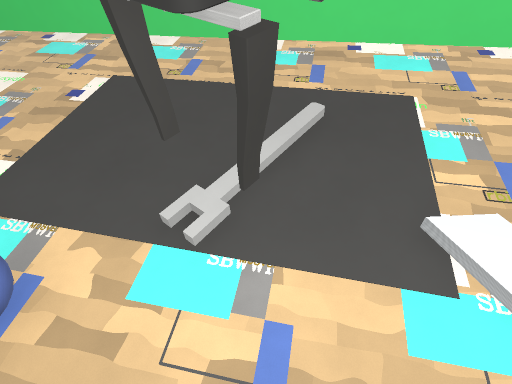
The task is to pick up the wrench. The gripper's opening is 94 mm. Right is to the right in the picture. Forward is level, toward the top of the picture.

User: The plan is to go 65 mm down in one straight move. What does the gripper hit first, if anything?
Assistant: The table
